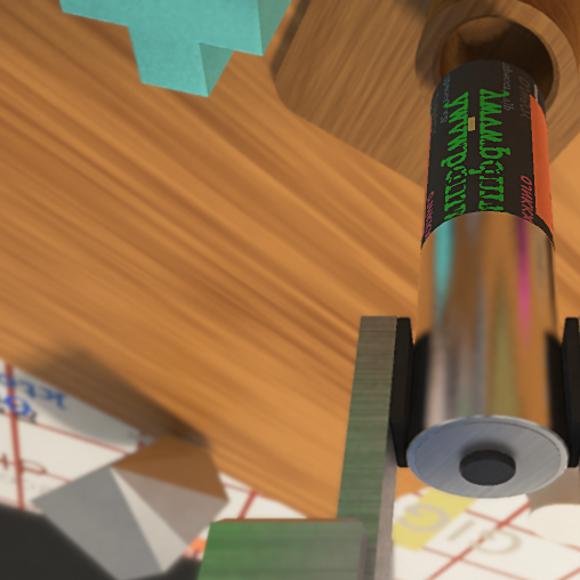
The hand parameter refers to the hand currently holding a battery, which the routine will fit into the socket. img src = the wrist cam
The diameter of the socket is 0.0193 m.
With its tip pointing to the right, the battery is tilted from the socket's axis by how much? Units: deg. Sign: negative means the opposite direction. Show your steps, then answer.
Tip at [487, 111]
50 mm back along its center line: [487, 357]
If it were straight, that would be at [432, 357]
The difference has a component of 53.9 px to the right
At about 8.09 px/mm, that's 53.9 / 8.09 = 6.7 mm
Its rear end leans asin(6.7 / 50) = 8° that way, so its tip points to the left
=> -8
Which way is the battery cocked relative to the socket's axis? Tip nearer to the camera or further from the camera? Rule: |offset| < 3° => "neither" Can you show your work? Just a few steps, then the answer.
If it were straight, the battery would be seen about 36° from end-on
It's seen about 35° from end-on
Its rear end leans 36 - 35 = 1° nearer to the camera, so its tip points further from the camera
=> neither
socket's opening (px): [495, 77]
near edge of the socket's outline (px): [507, 23]
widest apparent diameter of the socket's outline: 116 px
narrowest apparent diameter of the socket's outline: 103 px
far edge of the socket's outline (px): [484, 124]
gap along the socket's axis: 9.4 mm
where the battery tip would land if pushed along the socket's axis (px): [495, 76]
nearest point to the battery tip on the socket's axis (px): [487, 111]
